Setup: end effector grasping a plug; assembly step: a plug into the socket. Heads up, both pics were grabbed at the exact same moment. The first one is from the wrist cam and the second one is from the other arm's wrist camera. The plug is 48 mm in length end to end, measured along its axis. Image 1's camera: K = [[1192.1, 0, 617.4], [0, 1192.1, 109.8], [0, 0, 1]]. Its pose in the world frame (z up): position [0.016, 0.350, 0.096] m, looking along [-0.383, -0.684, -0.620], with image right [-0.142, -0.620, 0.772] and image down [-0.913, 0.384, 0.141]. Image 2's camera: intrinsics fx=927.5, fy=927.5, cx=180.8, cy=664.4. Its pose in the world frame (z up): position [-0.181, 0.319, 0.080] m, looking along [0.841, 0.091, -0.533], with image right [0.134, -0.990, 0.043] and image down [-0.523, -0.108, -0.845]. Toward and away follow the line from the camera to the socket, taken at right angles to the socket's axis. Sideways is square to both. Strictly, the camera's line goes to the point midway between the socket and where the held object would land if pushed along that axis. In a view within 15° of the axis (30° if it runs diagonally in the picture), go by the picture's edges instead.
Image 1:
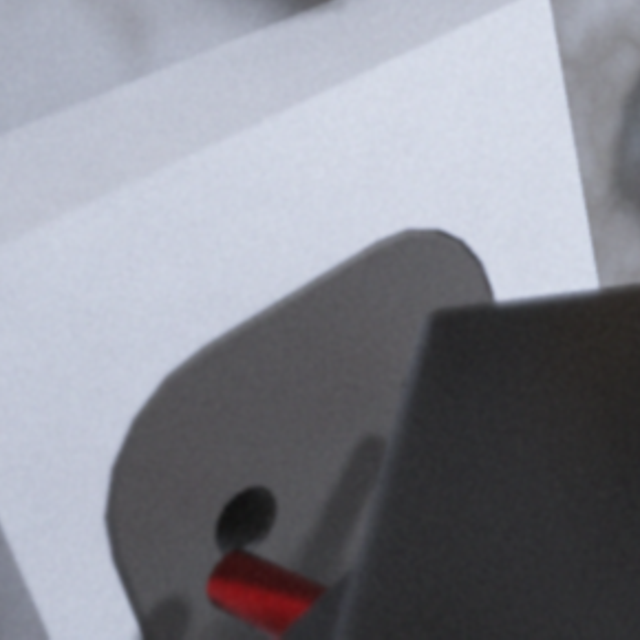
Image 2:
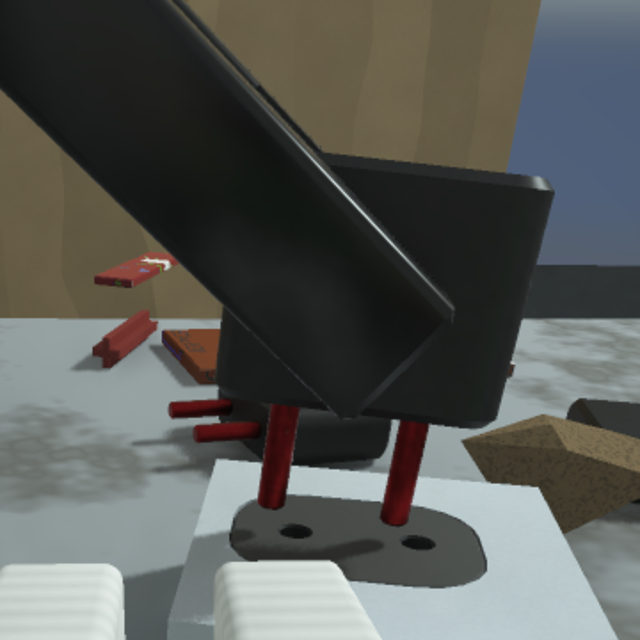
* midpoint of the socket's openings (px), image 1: [341, 450]
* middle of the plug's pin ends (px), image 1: [326, 496]
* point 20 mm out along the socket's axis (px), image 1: [513, 537]
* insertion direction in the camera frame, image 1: [-0.77, -0.14, 0.62]
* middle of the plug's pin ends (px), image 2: [331, 514]
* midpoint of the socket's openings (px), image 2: [355, 536]
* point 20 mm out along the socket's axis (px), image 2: [375, 409]
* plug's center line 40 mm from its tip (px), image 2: [383, 230]
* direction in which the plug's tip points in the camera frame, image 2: [-0.10, 0.88, 0.46]
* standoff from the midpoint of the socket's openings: 3.3 mm
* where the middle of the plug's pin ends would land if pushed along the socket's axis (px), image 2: [328, 534]
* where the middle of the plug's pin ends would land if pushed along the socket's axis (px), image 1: [300, 482]

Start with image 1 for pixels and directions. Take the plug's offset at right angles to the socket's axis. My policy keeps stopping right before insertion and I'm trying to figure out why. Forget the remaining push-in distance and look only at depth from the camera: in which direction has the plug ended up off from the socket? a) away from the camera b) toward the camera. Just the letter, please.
b

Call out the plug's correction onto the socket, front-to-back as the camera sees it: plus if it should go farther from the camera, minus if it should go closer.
+2.3 mm

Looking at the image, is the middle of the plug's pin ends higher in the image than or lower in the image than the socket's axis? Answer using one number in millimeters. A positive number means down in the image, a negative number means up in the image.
3.6

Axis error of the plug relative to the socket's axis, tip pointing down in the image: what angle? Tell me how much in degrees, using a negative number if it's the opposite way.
5

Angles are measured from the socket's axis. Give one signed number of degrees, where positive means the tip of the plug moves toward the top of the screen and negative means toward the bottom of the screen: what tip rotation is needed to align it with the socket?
5

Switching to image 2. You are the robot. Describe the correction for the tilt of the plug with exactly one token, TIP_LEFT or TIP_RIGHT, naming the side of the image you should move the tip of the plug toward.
TIP_RIGHT

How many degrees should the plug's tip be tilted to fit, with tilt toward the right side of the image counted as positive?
2°
